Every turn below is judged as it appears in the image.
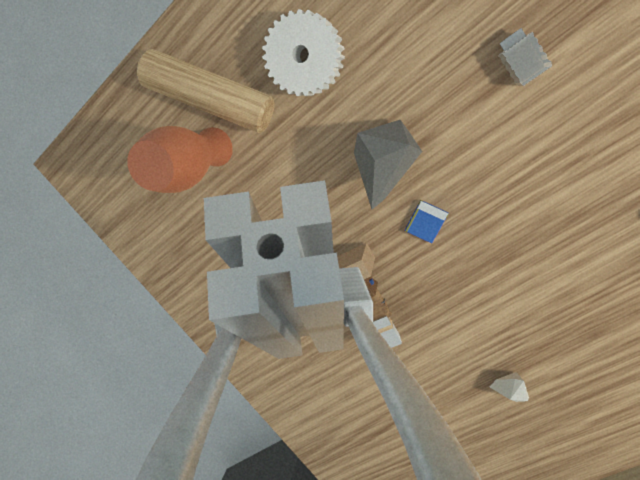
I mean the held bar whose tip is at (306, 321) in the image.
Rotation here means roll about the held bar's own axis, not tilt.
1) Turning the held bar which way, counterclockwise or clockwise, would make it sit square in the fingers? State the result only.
Clockwise
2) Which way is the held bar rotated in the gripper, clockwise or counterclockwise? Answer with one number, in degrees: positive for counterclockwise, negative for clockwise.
+2
